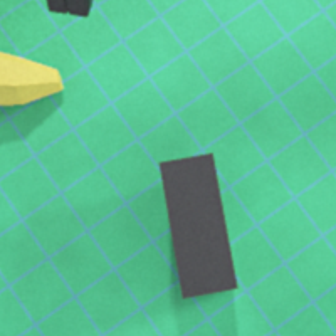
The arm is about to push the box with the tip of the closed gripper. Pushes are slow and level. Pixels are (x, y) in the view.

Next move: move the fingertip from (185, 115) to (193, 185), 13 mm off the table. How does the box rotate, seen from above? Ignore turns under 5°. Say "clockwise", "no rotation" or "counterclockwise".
no rotation
